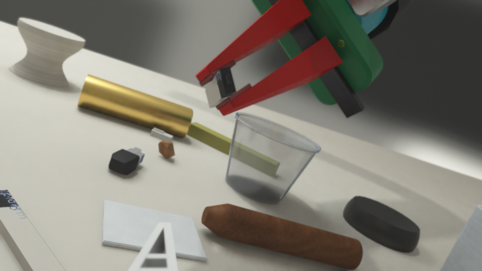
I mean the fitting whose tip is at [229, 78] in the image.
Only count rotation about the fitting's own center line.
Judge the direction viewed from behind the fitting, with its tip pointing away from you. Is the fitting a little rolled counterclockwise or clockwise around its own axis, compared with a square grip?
Counterclockwise
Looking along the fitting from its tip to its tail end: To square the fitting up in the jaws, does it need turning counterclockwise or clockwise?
Counterclockwise
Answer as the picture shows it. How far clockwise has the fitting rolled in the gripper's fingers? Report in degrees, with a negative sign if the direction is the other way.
20.8
